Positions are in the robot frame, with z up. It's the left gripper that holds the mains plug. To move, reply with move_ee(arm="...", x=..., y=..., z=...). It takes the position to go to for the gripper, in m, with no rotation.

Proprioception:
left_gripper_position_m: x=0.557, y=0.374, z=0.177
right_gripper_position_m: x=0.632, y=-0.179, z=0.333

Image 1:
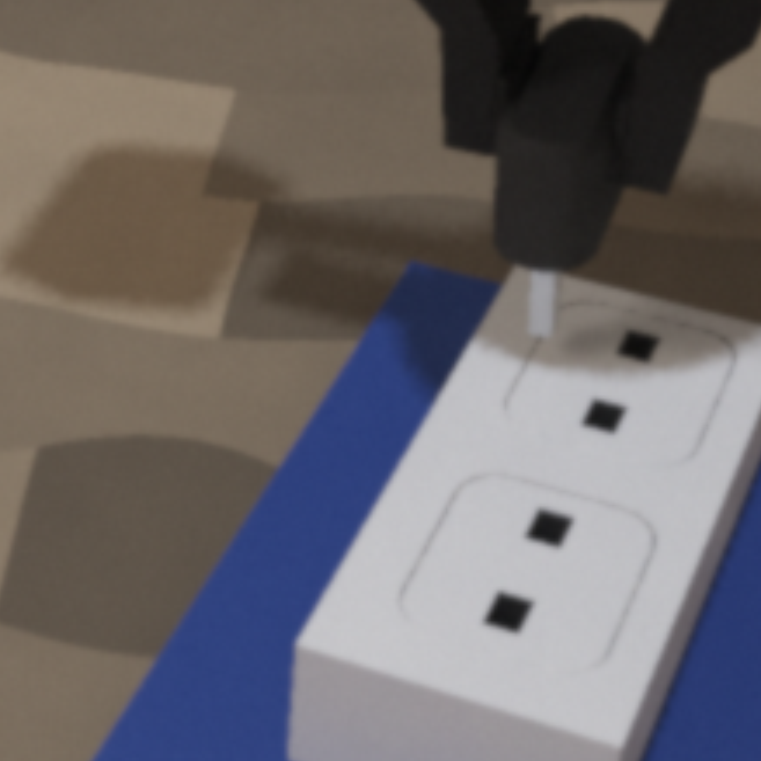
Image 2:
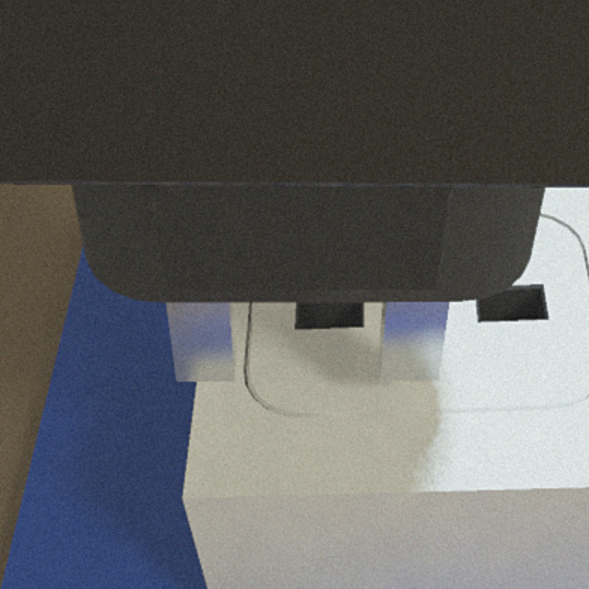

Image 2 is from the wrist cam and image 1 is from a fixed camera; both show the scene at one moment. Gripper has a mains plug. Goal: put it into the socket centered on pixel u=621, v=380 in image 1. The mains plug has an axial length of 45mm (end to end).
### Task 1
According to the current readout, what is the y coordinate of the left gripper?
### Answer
0.374
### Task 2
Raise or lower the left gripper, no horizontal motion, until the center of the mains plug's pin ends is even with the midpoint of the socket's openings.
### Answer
move_ee(arm="left", x=0.557, y=0.374, z=0.170)
